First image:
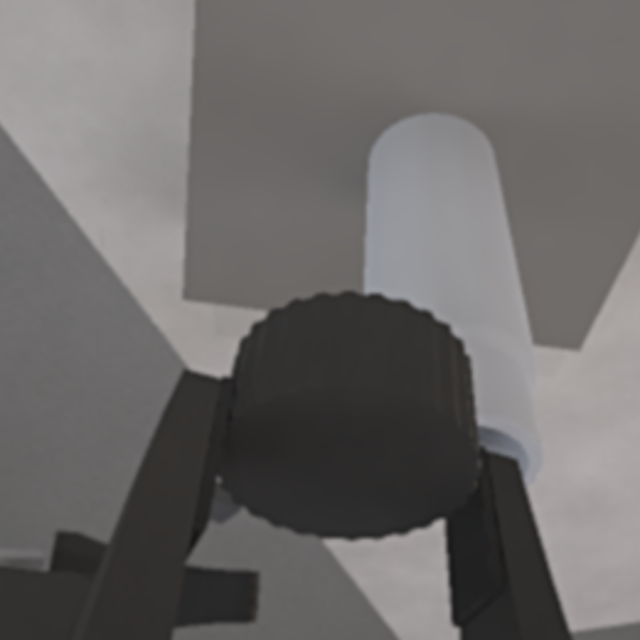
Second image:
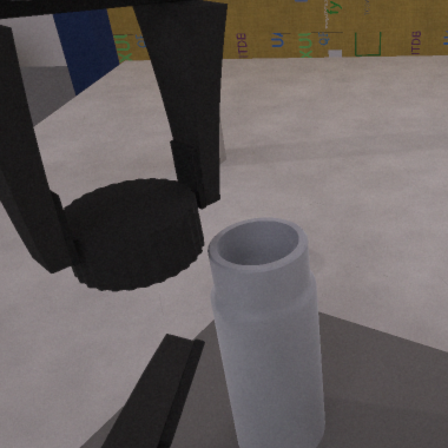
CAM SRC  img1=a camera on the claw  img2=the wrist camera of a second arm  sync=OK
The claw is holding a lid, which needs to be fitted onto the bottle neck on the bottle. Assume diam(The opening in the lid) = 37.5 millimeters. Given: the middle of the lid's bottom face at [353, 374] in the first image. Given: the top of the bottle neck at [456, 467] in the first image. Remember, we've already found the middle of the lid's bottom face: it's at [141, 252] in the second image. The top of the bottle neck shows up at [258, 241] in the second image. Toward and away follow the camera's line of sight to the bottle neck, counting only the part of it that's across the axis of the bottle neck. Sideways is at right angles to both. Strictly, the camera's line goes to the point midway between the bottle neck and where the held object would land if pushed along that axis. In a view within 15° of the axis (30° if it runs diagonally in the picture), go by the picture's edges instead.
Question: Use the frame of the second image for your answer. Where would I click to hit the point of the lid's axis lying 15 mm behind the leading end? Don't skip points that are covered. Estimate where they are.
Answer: [131, 215]
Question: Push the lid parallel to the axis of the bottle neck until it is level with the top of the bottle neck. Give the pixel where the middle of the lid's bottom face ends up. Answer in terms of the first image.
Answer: [354, 359]
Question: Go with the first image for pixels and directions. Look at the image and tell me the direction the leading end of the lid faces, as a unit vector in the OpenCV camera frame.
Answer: [0.01, -0.57, 0.82]
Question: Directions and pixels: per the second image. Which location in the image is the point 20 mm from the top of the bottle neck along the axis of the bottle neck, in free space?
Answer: [252, 194]
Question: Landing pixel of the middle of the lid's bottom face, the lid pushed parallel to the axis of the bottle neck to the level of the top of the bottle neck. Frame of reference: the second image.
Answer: [143, 260]
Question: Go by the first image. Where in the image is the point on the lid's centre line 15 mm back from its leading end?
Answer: [348, 451]
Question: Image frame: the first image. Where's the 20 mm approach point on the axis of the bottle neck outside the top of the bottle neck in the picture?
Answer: [464, 567]
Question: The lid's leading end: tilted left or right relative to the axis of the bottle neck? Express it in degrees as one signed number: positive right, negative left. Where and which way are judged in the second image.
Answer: 1
